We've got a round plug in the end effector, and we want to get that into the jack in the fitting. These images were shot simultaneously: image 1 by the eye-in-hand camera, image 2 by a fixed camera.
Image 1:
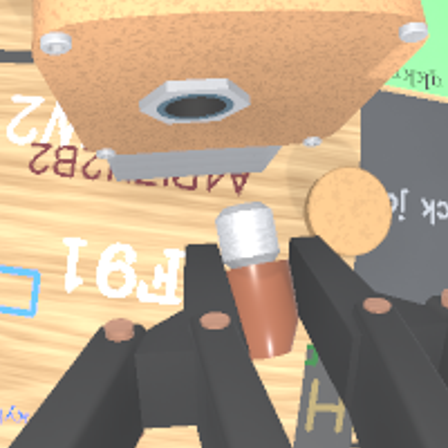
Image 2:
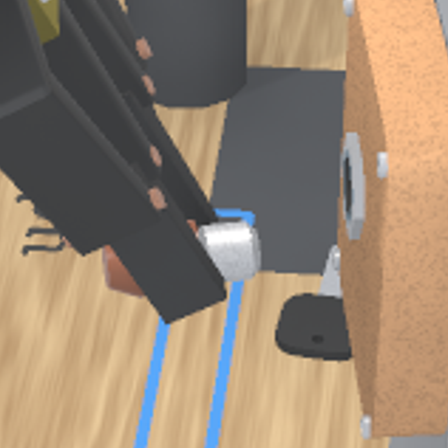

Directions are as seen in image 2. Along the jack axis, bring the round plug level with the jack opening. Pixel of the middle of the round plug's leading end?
[350, 245]
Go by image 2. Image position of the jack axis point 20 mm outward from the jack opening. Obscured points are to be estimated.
[259, 190]
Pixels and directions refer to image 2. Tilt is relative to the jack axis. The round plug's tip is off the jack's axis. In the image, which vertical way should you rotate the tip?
Down
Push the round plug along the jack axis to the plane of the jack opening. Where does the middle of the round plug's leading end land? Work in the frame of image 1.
[233, 118]
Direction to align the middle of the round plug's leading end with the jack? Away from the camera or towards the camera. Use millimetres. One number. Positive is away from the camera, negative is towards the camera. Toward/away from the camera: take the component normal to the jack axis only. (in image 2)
1.9
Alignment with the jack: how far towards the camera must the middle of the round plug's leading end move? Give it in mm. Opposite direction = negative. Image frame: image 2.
-1.9
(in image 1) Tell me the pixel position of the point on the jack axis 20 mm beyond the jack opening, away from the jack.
[202, 196]
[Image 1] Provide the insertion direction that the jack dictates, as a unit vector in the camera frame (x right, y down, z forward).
[-0.06, -0.99, 0.12]
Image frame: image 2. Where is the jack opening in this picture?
[347, 186]
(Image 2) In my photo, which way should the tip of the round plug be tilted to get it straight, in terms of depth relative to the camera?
Toward the camera
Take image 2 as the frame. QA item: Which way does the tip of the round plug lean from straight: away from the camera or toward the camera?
The tip leans 5° away from the camera.
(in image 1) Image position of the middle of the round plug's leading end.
[241, 206]
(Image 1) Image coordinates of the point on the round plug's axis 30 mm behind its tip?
[265, 334]
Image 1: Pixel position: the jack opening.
[195, 107]
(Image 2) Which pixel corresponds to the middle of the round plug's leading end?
[256, 249]
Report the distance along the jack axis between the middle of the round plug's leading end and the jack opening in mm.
21.4 mm
